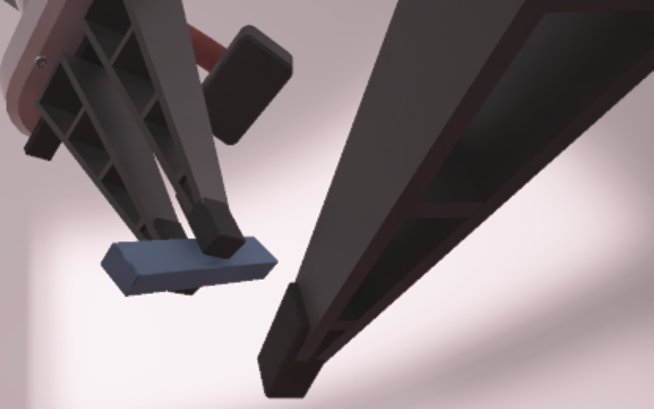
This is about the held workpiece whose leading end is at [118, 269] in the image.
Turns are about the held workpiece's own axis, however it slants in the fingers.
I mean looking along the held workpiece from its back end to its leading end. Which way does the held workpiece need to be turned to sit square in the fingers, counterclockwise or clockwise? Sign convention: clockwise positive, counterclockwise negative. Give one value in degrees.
-7

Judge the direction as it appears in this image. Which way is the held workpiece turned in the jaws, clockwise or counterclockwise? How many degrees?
counterclockwise, 7°

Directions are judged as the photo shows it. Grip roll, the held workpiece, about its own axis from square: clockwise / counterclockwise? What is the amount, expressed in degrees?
counterclockwise, 7°

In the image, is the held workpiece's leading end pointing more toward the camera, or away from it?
toward
